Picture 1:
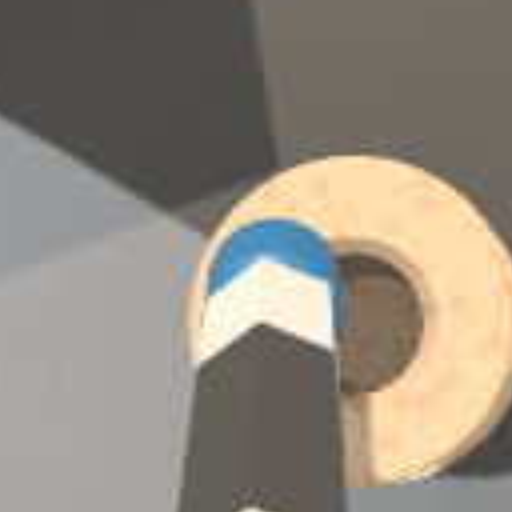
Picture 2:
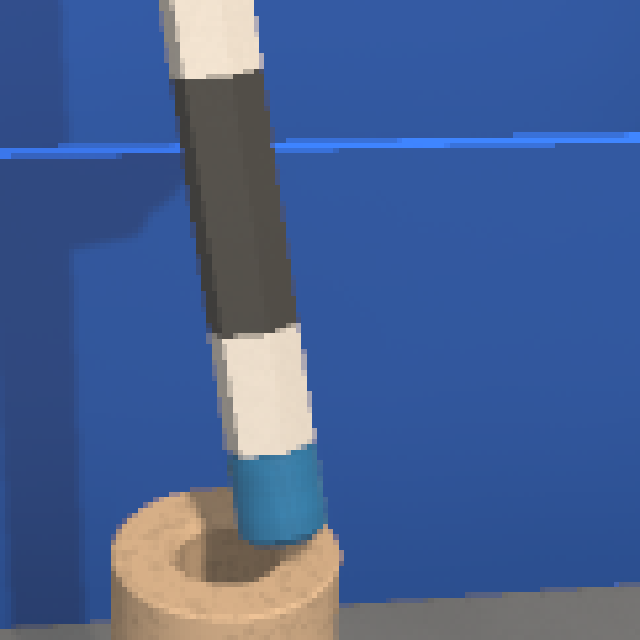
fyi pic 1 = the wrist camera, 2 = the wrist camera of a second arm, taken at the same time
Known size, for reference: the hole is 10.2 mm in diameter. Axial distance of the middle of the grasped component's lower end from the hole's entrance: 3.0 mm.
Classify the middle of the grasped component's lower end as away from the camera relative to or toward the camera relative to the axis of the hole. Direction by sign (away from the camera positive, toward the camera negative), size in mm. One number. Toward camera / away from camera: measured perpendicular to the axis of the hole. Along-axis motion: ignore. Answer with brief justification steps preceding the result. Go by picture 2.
Leading end at (283, 536), hole at (226, 549)
Gap along the axis ≈ 3.0 mm
Pushed straight in, it lands at (282, 560)
Its miss has a component of 9.3 px toward the camera
Scale that way ≈ 5.68 px/mm
Offset = 9.3 / 5.68 = 1.6 mm
=> -1.6

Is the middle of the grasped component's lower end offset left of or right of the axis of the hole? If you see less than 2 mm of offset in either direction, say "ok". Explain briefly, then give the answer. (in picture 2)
Leading end at (283, 536), hole at (226, 549)
Gap along the axis ≈ 3.0 mm
Pushed straight in, it lands at (282, 560)
Its miss has a component of 56.8 px right
Scale that way ≈ 9.77 px/mm
Offset = 56.8 / 9.77 = 5.8 mm
=> right

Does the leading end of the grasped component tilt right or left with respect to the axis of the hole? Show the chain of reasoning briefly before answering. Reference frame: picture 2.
Leading end at (283, 536)
50 mm back along its center line: (212, 47)
If it were straight, that would be at (302, 90)
The difference has a component of 92.3 px left
At about 10.69 px/mm, that's 92.3 / 10.69 = 8.6 mm
Its back end leans asin(8.6 / 50) = 10° that way, so its leading end points right
=> right

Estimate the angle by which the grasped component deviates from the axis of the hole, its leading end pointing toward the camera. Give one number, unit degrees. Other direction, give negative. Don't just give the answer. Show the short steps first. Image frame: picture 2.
If it were straight, the grasped component would be seen about 55° from end-on
It's seen about 73° from end-on
Its back end leans 73 - 55 = 18° away from the camera, so its leading end points toward the camera
=> +18
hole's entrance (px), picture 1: (351, 324)
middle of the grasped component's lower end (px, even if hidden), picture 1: (274, 278)
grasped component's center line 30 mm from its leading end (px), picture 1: (268, 448)
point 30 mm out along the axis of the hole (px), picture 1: (318, 312)
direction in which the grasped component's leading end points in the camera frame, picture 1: [0.03, -0.46, 0.89]
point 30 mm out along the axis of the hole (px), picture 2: (233, 297)
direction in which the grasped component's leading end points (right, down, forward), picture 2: [0.11, 0.96, 0.26]
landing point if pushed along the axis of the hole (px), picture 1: (278, 280)
